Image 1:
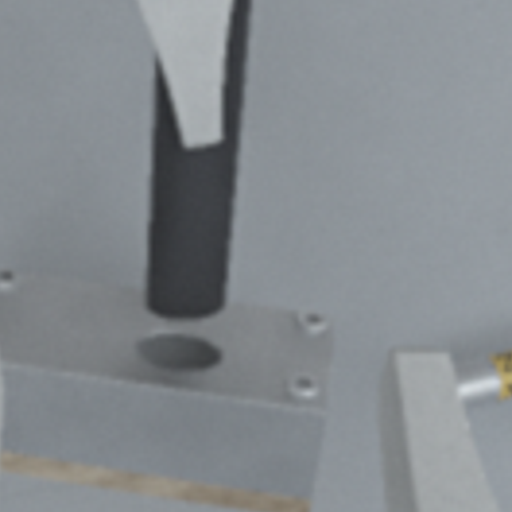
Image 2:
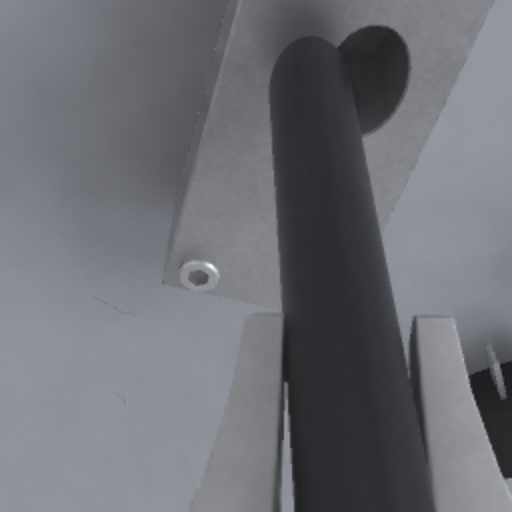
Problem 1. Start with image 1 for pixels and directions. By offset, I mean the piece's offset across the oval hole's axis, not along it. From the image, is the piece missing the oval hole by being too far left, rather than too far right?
No
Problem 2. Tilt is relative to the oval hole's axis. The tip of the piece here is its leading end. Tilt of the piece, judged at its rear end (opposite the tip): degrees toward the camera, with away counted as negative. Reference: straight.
3°
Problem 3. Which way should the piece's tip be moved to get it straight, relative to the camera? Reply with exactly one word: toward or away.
toward
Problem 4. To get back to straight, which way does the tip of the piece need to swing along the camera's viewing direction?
Toward the camera
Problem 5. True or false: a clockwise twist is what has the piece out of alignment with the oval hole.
False
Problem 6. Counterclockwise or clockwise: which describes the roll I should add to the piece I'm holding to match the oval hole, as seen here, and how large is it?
Clockwise, 18°.
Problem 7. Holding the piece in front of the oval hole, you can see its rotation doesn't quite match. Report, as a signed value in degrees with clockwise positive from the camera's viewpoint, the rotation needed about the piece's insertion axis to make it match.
+18 degrees
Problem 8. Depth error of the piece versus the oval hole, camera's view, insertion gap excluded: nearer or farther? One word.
farther
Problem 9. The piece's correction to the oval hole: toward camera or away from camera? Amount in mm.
Toward camera, 7.9 mm.
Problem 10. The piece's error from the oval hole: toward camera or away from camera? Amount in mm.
Away from camera, 7.9 mm.
